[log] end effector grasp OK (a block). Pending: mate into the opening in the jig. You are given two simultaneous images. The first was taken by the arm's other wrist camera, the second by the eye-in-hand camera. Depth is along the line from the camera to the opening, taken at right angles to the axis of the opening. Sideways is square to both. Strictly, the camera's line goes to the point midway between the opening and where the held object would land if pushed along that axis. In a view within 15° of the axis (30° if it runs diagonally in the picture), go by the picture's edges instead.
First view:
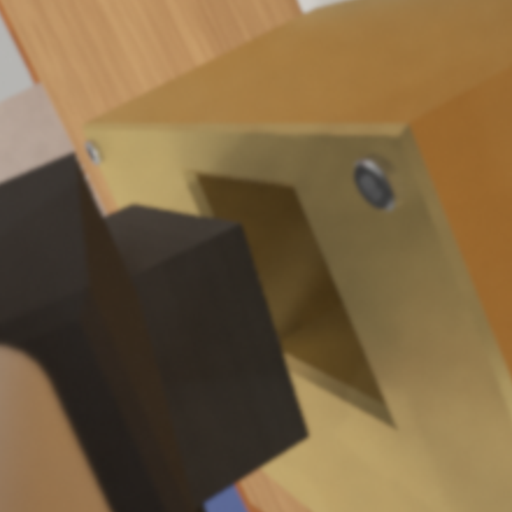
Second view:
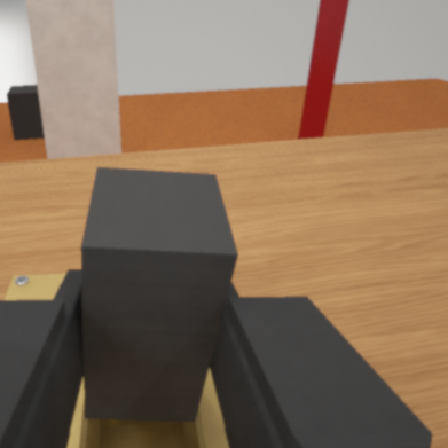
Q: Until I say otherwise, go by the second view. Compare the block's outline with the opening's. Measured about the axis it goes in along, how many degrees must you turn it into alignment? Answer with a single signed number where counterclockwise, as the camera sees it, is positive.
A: +2.3 degrees
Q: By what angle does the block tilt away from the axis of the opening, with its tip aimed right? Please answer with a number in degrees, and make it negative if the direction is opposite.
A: -4.9
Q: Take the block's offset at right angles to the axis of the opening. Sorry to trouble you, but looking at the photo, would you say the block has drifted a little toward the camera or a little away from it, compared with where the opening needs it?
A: away
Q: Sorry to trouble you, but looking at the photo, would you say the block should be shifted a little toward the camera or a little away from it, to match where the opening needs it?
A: toward
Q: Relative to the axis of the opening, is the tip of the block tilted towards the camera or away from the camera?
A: away
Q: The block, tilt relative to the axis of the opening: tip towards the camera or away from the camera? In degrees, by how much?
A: away, 6.3°
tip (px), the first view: (214, 307)
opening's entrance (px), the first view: (275, 283)
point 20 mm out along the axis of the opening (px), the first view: (153, 355)
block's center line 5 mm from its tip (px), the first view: (185, 323)
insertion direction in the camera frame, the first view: [0.87, -0.44, 0.23]
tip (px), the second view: (140, 370)
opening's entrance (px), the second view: (140, 398)
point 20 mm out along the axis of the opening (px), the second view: (138, 350)
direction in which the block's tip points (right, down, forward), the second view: [-0.08, 0.83, 0.55]
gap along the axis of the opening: 8.5 mm
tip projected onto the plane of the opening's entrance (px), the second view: (141, 390)
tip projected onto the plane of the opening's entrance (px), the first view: (264, 278)
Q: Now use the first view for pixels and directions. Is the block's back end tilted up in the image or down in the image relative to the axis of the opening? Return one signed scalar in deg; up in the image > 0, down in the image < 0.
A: 2.1
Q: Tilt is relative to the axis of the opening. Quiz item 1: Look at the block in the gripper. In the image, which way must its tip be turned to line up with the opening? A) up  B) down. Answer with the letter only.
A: A
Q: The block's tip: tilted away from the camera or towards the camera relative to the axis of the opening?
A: away
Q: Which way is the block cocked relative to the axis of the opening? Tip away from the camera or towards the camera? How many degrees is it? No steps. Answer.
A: away, 7.8°
